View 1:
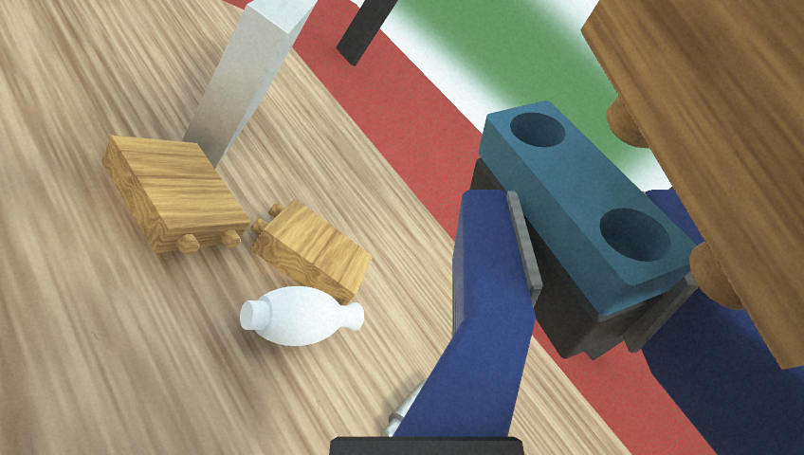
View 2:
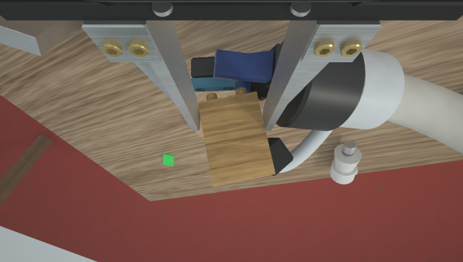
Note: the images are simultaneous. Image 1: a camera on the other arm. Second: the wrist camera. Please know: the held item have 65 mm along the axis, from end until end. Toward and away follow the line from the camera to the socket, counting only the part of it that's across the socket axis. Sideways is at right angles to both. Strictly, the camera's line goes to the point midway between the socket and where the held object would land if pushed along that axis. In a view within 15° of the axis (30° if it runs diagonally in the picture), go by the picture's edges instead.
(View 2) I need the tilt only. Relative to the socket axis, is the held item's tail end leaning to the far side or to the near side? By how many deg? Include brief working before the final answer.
If it were straight, the held item would be seen about 76° from end-on
It's seen about 69° from end-on
Its tail end leans 76 - 69 = 7° to the near side, so its tip points to the far side
Answer: near side, 7°

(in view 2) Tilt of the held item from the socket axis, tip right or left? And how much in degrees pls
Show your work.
Tip at x=225, y=91
50 mm back along its center line: x=239, y=158
If it were straight, that would be at x=226, y=160
The difference has a component of 12.7 px right
At about 1.41 px/mm, that's 12.7 / 1.41 = 9.0 mm
Its tail end leans asin(9.0 / 50) = 10° that way, so its tip points left
Answer: left, 10°

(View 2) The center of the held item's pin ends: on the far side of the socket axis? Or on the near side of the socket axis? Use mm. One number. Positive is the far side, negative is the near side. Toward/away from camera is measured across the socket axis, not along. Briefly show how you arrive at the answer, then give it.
View 2: tip at x=225, y=91, socket at x=214, y=89
View 1: tip at x=670, y=195, socket at x=581, y=175
Let g be the gap along the axis, d the offset away from view 2's camera, and s the offset to the right in view 2
s ≈ 8.4 mm
In view 2 it looks 1.9 mm out along the axis: 0.97 g + 0.24 d - 0.01 s = 1.9
In view 1 it looks 10.4 mm across the axis (right is positive): -0.73 d + 0.68 s = 10.4
Solving: g = 3.6 mm, d = -6.4 mm
Answer: -6.4

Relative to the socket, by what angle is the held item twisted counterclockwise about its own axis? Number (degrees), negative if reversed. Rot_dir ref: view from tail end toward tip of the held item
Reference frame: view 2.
-9

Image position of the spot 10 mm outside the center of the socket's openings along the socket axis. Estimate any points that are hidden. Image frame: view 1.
x=612, y=115

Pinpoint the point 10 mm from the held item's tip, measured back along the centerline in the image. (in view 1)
x=744, y=141

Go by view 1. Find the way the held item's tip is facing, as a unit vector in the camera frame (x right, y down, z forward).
[-0.19, 0.47, 0.86]

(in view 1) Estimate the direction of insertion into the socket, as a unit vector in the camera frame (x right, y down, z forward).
[-0.03, 0.61, 0.79]

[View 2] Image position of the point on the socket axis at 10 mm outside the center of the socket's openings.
x=214, y=102

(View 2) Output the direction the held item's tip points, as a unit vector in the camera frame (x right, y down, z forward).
[-0.19, -0.96, 0.19]

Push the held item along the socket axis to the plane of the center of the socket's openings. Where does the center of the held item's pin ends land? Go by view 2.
x=225, y=87

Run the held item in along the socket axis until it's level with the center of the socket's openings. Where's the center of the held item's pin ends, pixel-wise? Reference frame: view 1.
x=655, y=215

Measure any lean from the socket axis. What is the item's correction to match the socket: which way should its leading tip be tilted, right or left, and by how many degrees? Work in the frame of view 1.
Right, 13 degrees

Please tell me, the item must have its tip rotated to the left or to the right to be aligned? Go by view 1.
To the right.

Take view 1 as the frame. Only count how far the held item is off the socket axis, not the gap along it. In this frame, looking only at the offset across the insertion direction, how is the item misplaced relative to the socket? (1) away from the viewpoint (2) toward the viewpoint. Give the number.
2
